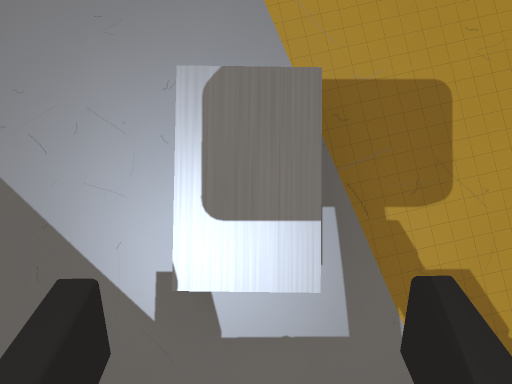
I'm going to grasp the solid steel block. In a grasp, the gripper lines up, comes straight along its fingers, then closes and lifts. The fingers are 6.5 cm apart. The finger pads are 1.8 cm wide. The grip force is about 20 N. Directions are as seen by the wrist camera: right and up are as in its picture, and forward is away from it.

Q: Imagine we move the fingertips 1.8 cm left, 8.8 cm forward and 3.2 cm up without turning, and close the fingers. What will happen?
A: A finger hits the solid steel block on the way in.

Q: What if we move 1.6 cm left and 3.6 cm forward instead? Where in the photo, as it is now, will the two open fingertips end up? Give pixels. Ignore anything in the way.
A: [93, 283] and [310, 281]

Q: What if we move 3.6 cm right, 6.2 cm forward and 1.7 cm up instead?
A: [265, 222] and [446, 220]

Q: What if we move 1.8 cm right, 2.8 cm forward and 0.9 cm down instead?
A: [205, 319] and [435, 317]

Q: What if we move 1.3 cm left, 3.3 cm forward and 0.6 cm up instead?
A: [101, 264] and [322, 263]

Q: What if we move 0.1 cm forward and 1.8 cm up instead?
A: [106, 235] and [403, 232]
